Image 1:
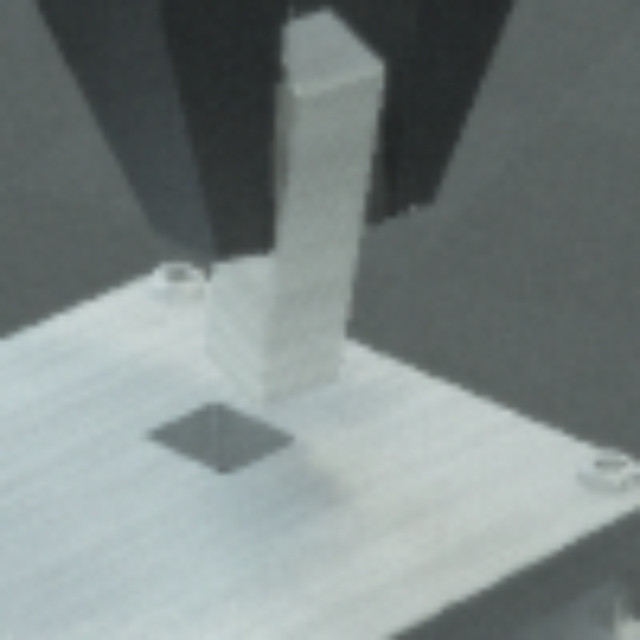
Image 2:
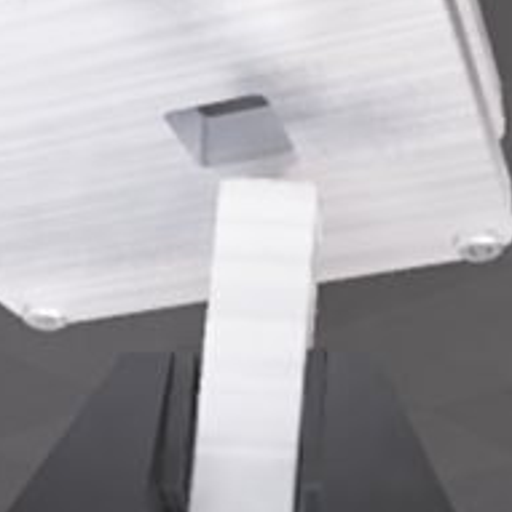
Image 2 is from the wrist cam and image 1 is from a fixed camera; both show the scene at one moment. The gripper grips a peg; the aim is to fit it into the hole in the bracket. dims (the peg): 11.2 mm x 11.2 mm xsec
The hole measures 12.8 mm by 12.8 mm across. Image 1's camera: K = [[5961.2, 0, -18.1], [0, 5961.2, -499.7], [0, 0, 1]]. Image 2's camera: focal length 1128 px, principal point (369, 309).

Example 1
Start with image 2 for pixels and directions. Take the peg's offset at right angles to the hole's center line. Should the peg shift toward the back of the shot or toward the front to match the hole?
Toward the front
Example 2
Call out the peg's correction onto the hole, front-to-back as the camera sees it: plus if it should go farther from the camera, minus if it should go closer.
-0.9 mm
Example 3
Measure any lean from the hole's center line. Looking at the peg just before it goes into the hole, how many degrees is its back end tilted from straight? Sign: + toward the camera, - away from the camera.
-14°
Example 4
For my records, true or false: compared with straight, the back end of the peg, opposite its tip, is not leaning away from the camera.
False
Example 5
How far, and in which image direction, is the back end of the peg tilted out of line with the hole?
4° to the left
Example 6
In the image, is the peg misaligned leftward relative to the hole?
No
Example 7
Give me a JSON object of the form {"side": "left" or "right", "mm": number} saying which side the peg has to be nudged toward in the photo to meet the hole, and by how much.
{"side": "left", "mm": 5.2}
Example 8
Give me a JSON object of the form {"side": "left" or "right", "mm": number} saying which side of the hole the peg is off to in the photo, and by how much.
{"side": "right", "mm": 5.2}
